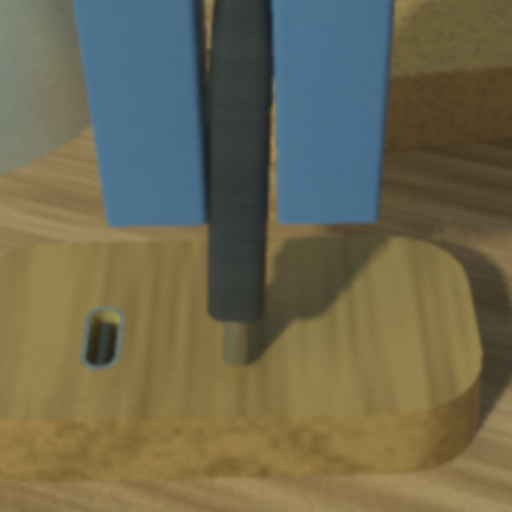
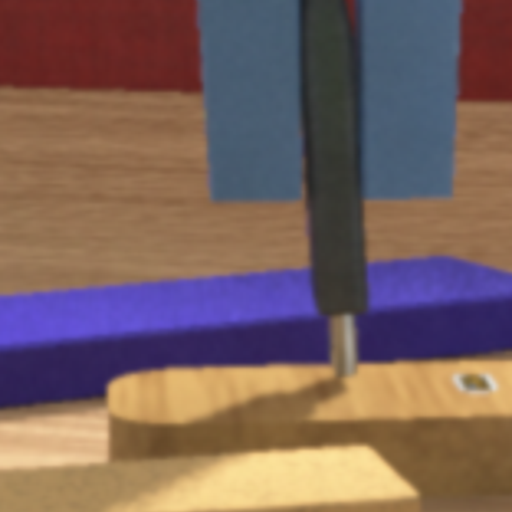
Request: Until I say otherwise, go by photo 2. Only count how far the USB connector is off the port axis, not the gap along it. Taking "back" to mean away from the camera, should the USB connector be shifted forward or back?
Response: forward
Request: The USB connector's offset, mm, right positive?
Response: -14 mm
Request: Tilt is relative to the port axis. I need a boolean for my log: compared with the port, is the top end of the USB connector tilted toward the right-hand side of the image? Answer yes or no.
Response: no
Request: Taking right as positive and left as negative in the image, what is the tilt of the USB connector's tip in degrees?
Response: 3°
